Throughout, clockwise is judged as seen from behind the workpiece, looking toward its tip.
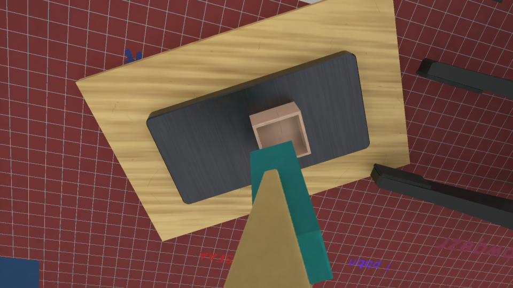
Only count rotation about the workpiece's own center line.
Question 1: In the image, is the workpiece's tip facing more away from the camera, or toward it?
Away

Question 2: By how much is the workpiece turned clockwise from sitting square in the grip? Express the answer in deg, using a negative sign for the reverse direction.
0
